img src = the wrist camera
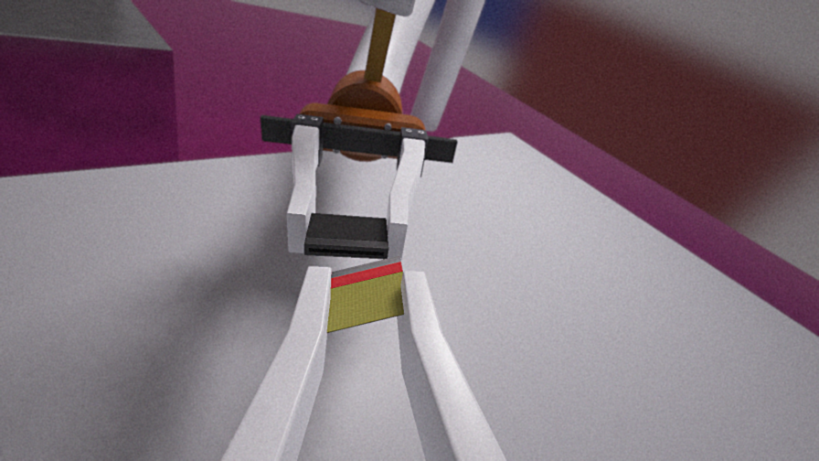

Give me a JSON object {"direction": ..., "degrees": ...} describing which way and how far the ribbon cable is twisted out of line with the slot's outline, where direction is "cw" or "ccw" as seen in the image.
{"direction": "ccw", "degrees": 19.2}
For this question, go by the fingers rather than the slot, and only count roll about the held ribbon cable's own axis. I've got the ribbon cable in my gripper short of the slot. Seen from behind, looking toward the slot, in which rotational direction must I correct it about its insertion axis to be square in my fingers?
Clockwise
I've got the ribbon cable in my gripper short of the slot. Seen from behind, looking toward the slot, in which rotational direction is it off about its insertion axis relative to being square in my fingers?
Counter-clockwise
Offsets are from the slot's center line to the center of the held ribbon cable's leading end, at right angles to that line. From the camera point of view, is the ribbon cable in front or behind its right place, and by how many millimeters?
In front, 1.0 mm
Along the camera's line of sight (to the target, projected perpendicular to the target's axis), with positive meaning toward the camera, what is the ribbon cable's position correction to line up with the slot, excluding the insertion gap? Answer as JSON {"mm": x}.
{"mm": -1.0}
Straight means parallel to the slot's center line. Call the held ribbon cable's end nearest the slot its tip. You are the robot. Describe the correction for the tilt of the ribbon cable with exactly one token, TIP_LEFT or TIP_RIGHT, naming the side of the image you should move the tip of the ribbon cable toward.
TIP_RIGHT
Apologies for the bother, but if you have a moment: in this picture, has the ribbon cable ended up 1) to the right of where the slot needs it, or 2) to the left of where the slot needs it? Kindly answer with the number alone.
1
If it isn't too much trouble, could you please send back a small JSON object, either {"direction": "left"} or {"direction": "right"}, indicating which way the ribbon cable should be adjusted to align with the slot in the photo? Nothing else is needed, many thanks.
{"direction": "left"}
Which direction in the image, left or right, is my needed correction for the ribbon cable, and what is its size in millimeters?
Left, 7.1 mm
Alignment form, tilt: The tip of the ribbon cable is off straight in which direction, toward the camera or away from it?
The tip is off straight by 3.5° away from the camera.
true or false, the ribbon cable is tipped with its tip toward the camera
false
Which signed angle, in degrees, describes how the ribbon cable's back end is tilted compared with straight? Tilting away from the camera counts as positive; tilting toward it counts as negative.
-3.5°
